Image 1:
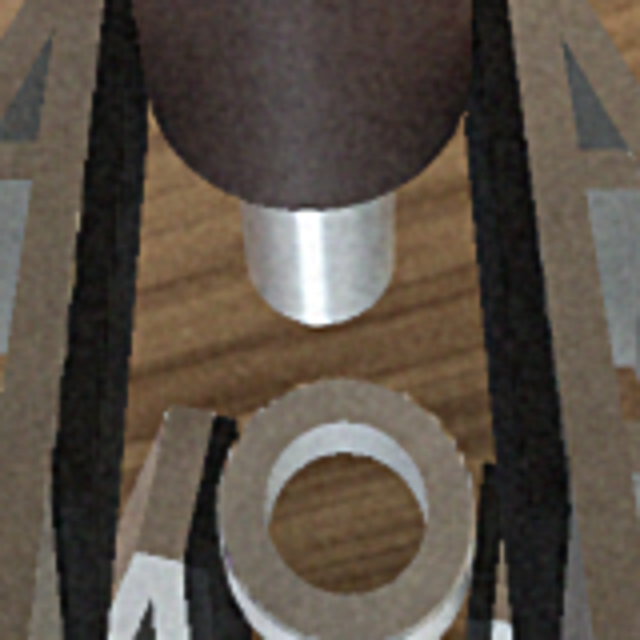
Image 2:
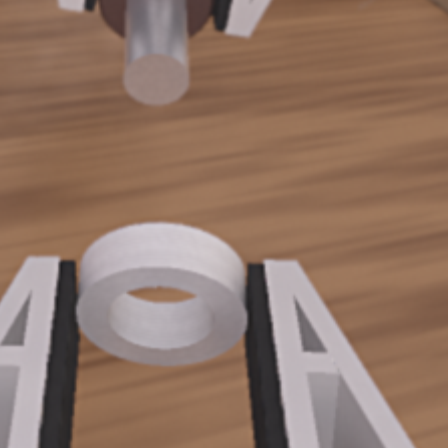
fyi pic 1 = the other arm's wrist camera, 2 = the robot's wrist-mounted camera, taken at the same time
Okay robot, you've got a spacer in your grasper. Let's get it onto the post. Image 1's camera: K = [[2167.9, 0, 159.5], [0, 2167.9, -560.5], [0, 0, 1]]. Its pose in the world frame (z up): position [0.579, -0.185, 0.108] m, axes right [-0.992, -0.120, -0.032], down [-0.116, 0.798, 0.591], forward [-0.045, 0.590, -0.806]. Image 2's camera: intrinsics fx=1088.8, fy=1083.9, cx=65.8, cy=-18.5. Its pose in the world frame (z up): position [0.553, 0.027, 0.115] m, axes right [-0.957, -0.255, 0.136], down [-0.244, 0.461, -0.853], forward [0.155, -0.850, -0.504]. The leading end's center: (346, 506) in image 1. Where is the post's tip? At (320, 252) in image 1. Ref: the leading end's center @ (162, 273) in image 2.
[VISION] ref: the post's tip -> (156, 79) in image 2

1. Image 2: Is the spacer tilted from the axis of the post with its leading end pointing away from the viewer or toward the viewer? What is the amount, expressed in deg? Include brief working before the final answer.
Leading end at (162, 273)
10 mm back along its center line: (160, 364)
If it were straight, that would be at (162, 357)
The difference has a component of 7.0 px away from the viewer
At about 7.03 px/mm, that's 7.0 / 7.03 = 1.0 mm
Its back end leans asin(1.0 / 10) = 6° that way, so its leading end points toward the viewer
Answer: toward, 6°
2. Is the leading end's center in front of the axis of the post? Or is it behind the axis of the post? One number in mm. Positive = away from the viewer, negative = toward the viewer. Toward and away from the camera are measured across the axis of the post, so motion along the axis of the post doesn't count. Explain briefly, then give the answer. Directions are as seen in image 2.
Image 2: leading end at (162, 273), post at (156, 79)
Image 1: leading end at (346, 506), post at (320, 252)
Let g be the gap along the axis, d the offset away from image 2's camera, and s the offset to the right in image 2
s ≈ 0.5 mm
In image 2 it looks 19.0 mm out along the axis: 0.62 g + 0.78 d = 19.0
In image 1 it looks 14.9 mm out along the axis: 0.5 g - 0.85 d + 0.19 s = 14.9
Solving: g = 30.2 mm, d = 0.3 mm
Answer: 0.3
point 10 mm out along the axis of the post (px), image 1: (326, 347)
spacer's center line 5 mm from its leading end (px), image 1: (347, 533)
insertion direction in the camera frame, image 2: [0.07, -0.55, 0.83]
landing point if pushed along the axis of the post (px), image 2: (160, 81)
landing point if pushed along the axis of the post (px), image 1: (329, 249)
